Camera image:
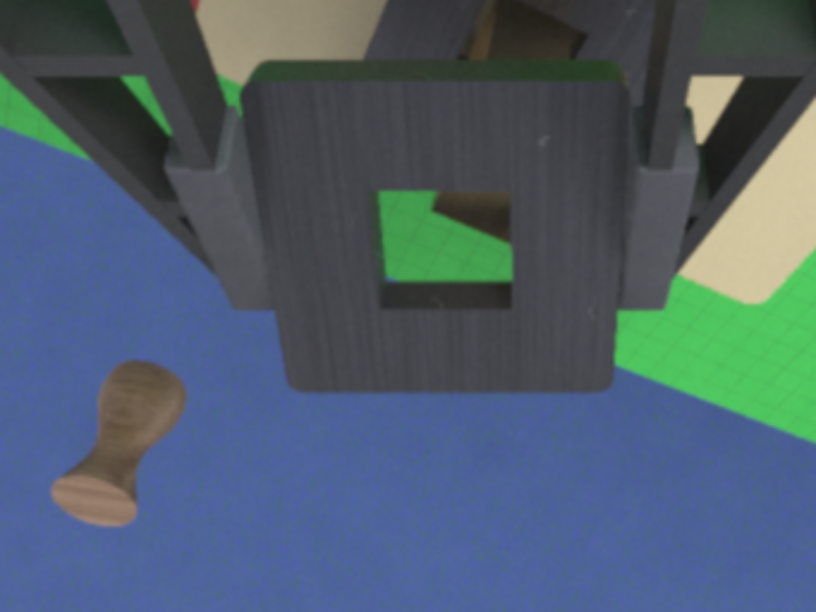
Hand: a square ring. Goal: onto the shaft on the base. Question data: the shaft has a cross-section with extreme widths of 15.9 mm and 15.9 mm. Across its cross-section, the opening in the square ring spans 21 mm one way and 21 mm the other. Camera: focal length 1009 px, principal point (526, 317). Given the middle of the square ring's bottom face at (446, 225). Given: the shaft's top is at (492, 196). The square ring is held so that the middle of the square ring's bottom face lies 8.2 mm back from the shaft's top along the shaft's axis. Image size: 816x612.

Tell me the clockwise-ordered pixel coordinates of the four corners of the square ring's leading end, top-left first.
(250, 59), (626, 59), (609, 362), (297, 362)
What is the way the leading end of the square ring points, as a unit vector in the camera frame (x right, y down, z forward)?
[0.00, -0.56, 0.83]
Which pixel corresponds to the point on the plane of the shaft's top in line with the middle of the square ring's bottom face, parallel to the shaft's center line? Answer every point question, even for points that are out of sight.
(453, 194)
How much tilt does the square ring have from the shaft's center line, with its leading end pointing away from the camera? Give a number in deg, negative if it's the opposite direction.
11.3
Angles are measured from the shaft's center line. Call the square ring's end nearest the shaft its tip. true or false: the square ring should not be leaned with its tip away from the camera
true
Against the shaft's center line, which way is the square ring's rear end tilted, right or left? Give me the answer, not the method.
Right
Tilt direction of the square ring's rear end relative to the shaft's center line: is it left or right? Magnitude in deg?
Right, 2.8°
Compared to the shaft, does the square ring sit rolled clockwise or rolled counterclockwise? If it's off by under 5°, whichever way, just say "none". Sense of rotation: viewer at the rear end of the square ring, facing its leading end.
Counterclockwise
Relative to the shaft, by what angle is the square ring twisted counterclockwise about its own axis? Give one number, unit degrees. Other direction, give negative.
26.0
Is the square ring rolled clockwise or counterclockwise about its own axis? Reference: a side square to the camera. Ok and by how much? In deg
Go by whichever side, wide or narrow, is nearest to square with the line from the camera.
Counterclockwise, 9.3°
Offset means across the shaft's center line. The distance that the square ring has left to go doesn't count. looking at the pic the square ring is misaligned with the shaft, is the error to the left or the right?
to the left
